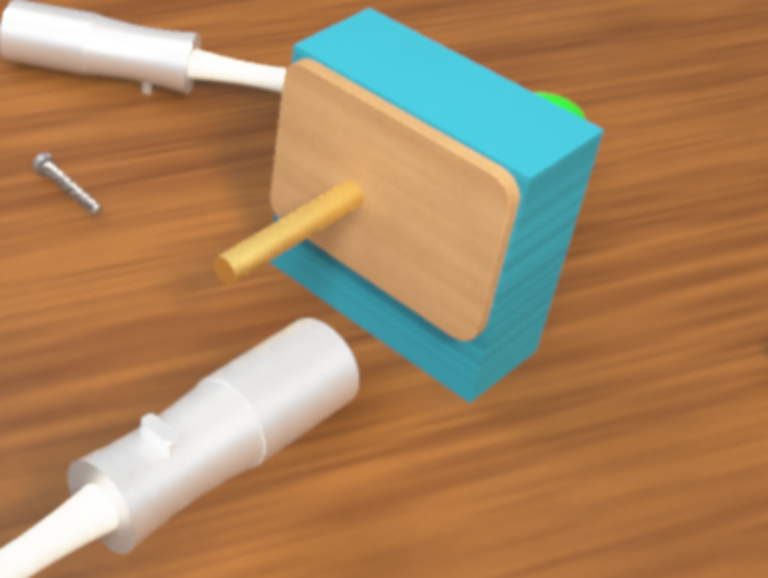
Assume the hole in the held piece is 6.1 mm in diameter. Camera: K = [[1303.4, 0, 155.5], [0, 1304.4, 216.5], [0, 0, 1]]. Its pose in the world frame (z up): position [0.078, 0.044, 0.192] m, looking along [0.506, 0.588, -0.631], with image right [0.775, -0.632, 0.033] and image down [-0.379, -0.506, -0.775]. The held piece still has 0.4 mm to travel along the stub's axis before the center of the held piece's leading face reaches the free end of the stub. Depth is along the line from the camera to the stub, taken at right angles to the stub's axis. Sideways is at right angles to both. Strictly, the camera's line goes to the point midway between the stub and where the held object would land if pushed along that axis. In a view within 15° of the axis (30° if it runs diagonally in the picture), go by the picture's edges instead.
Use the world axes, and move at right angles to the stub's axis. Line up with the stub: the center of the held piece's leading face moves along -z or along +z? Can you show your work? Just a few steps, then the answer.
Move toward the bottom of the picture ≈ -23.0 mm, along [0.04, -0.83, -0.56]
Move to the far side ≈ 11.4 mm, along [-0.03, 0.56, -0.83]
z: -23.0 × -0.56 + 11.4 × -0.83 = 3.4 mm
Answer: +z

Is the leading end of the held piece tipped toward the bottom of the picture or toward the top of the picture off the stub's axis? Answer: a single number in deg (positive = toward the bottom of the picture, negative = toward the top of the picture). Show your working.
Leading end at x=323, y=360
50 mm back along its center line: x=103, y=505
If it were straight, that would be at x=103, y=512
The difference has a component of 6.4 px toward the top of the picture
At about 6.63 px/mm, that's 6.4 / 6.63 = 1.0 mm
Its rear end leans asin(1.0 / 50) = 1° that way, so its leading end points toward the bottom of the picture
Answer: 1

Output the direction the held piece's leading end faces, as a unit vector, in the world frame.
[1.00, 0.05, -0.03]

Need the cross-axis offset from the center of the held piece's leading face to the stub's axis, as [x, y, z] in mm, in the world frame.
[-1.3, 25.4, 3.5]

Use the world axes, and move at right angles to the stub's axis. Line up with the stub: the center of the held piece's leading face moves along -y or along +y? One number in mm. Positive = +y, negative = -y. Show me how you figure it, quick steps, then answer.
Move toward the bottom of the picture ≈ -23.0 mm, along [0.04, -0.83, -0.56]
Move to the far side ≈ 11.4 mm, along [-0.03, 0.56, -0.83]
y: -23.0 × -0.83 + 11.4 × 0.56 = 25.5 mm
Answer: 25.5

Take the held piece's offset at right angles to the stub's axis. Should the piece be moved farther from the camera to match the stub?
Yes

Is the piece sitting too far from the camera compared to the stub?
No

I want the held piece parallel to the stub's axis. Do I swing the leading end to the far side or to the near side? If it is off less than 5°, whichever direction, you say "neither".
neither

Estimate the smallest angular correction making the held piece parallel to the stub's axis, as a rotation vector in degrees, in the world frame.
[0, -2, 0]
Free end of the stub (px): x=224, y=270
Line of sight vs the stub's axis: 56°
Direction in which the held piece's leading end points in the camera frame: [0.74, -0.38, 0.55]
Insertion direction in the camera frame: [0.74, -0.40, 0.53]
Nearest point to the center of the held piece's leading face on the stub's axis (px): x=222, y=271
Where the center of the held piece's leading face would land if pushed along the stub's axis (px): x=325, y=359
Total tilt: 2°
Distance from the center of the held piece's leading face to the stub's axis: 25.6 mm
